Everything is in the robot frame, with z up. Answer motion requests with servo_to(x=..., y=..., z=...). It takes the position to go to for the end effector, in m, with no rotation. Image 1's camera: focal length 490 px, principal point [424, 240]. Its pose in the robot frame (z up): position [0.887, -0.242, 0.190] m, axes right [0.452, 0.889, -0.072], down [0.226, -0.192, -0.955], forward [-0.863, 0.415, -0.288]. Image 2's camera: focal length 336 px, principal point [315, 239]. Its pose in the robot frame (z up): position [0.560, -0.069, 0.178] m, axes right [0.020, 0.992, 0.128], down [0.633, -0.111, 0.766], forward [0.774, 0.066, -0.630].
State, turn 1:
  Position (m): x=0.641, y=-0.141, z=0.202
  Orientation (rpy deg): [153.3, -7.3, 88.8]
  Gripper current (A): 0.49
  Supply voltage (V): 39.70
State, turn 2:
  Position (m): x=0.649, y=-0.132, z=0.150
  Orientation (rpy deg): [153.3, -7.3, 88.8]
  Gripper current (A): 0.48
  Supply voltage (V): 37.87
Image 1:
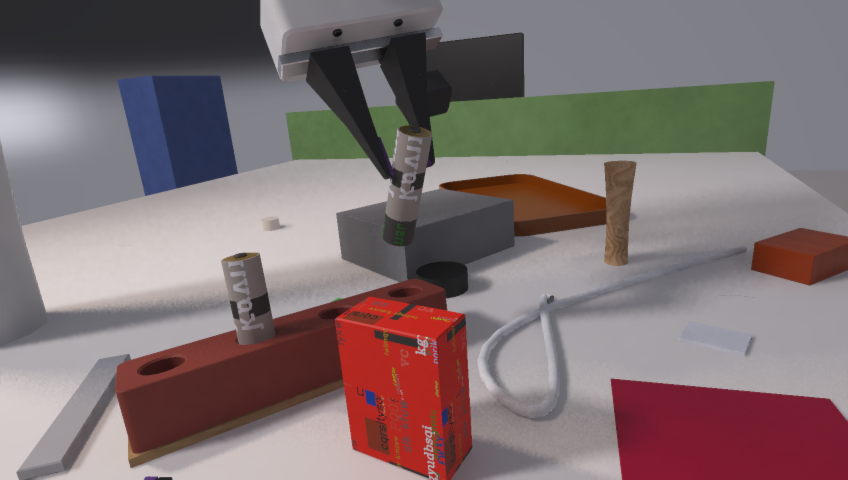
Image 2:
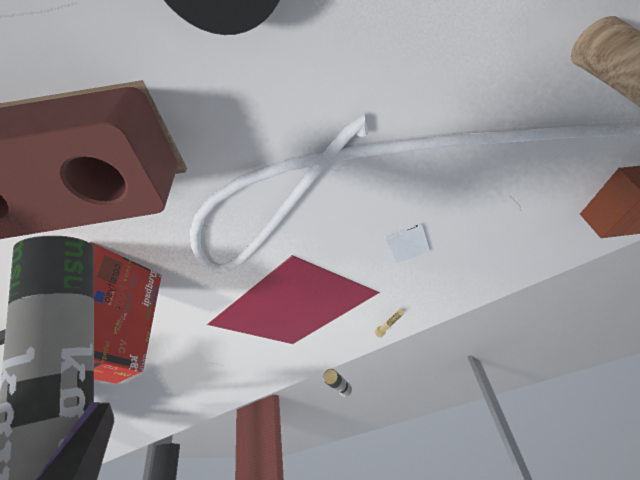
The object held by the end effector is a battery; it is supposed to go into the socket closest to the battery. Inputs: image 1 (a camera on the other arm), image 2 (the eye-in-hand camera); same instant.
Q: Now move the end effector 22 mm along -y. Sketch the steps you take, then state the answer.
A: Now at x=0.649, y=-0.132, z=0.150
Move by x=0.000, y=-0.022, z=0.000
x: 0.649 + 0.000 = 0.649
y: -0.132 - 0.022 = -0.154
z: 0.150 + 0.000 = 0.150
Final answer: servo_to(x=0.649, y=-0.154, z=0.150)

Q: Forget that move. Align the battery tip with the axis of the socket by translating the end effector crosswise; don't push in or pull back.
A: servo_to(x=0.649, y=-0.132, z=0.150)

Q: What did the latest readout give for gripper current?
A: 0.48 A

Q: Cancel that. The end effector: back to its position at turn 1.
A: servo_to(x=0.641, y=-0.141, z=0.202)
